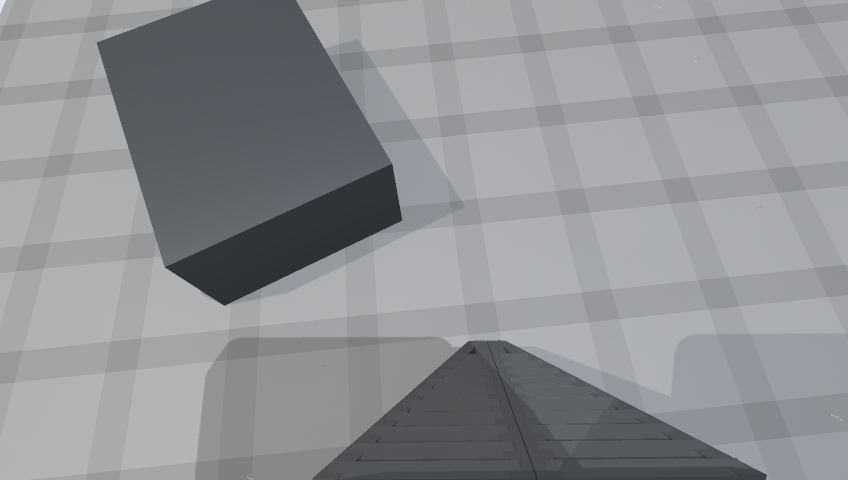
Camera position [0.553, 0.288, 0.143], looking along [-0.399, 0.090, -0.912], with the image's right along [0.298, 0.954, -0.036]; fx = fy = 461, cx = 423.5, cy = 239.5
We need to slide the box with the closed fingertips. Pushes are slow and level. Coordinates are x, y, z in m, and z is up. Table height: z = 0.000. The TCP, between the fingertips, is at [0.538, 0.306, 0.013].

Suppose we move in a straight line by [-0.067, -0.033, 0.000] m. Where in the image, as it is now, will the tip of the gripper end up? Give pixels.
[319, 199]

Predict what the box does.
It slides along with almost no turn.
